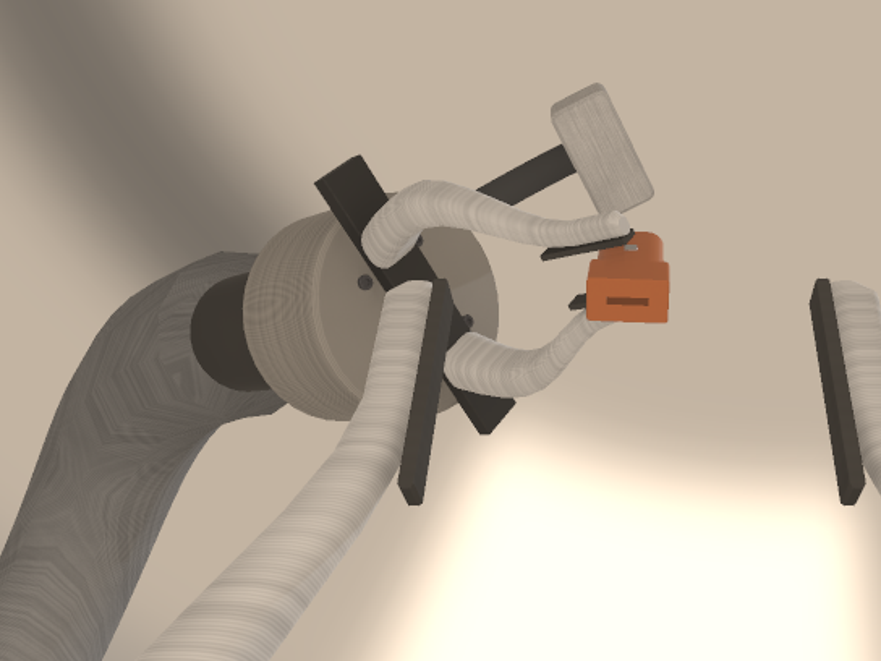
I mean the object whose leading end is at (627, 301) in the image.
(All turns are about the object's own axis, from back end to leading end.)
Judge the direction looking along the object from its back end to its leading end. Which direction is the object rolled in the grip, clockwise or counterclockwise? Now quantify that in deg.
counterclockwise, 26.8°
